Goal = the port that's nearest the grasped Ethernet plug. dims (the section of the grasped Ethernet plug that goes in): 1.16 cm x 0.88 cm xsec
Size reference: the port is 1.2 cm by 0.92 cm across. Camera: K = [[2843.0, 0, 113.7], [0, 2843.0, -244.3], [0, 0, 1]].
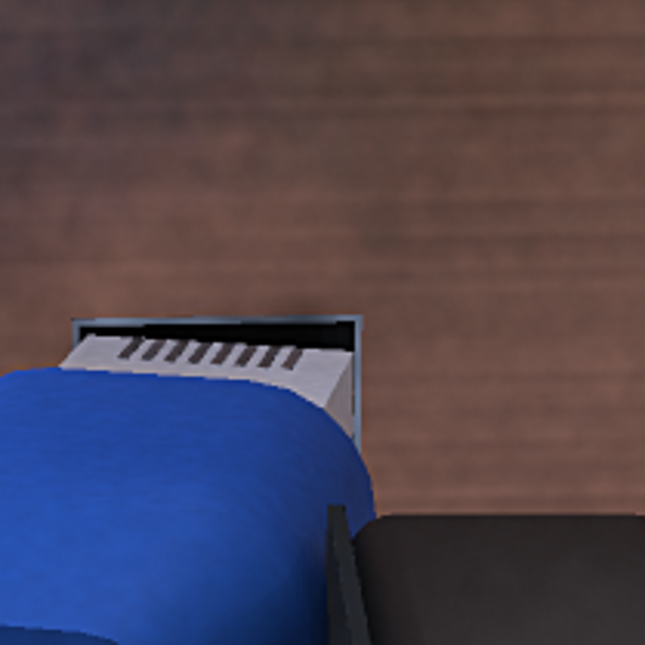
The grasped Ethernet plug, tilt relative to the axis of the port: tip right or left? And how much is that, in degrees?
12° right
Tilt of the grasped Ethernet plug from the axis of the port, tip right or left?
Right
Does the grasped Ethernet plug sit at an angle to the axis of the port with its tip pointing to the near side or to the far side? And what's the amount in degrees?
9° to the far side
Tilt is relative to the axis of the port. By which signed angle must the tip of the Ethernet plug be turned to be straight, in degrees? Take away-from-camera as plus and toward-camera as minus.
-9°
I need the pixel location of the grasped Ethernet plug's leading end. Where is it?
[219, 417]
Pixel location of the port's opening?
[217, 400]
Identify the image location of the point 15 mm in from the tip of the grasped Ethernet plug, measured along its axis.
[151, 519]
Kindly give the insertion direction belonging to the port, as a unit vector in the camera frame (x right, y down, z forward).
[-0.03, -0.15, 0.99]
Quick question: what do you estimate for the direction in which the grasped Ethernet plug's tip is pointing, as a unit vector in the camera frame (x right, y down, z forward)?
[0.21, -0.03, 0.98]
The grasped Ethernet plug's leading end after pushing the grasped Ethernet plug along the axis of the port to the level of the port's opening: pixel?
[217, 401]
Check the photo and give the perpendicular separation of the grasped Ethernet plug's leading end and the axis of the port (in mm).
0.1
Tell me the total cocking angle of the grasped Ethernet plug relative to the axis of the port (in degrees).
15
